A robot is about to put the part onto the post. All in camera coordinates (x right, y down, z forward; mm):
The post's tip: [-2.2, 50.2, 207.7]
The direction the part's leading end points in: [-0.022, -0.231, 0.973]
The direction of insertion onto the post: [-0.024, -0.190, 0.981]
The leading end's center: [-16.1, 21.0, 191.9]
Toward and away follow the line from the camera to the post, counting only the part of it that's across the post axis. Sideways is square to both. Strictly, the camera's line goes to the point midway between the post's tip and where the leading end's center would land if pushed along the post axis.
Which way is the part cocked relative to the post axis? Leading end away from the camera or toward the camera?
toward

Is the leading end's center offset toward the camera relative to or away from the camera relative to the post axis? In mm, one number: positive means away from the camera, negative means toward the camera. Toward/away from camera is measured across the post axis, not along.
-30.8

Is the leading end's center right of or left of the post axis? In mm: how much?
left, 16.0 mm
